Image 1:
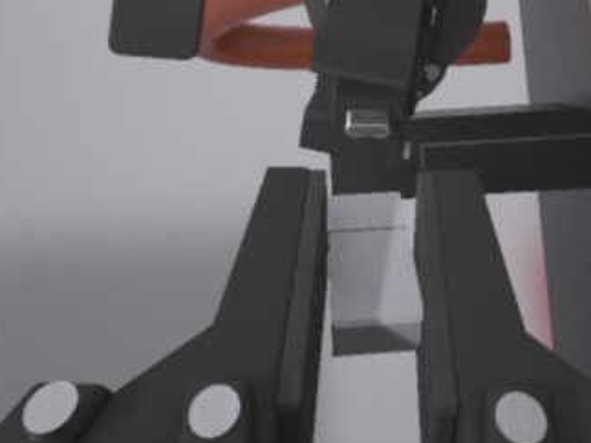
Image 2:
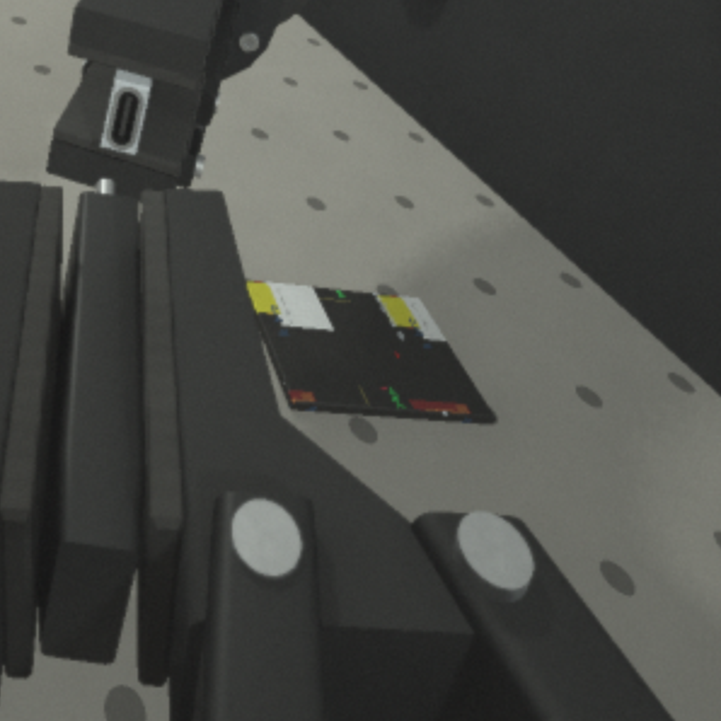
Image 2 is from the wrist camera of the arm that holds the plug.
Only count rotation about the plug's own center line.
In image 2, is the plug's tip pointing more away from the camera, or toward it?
away
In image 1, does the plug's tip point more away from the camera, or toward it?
toward
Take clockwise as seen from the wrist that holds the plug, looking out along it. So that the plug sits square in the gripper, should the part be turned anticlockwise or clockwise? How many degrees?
anticlockwise, 7°
